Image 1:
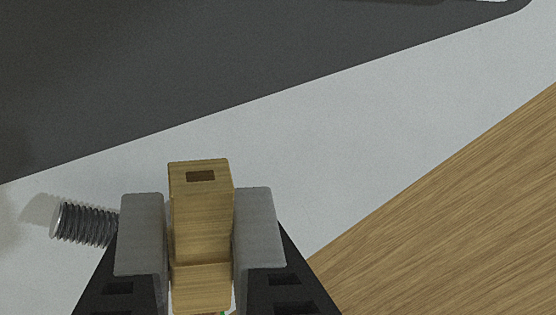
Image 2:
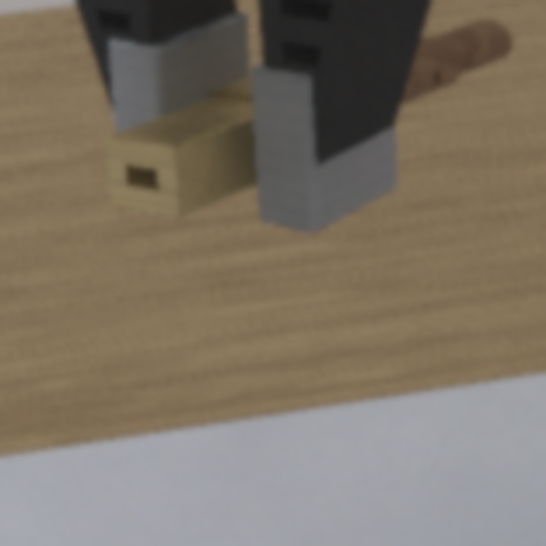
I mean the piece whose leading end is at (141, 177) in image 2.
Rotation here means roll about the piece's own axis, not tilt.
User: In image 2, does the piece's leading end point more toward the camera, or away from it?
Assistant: toward

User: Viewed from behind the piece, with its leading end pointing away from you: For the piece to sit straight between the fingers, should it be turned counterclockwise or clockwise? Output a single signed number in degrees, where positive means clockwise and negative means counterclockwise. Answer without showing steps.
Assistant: -4
